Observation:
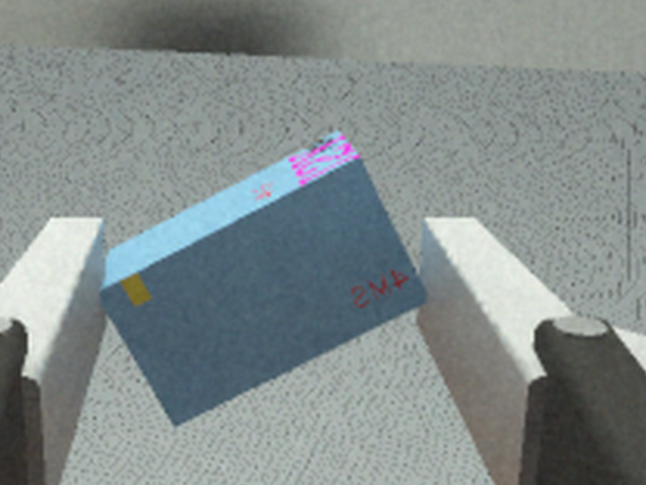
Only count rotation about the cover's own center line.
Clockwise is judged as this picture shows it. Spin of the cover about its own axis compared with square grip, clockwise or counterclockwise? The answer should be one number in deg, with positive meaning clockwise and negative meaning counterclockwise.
-28
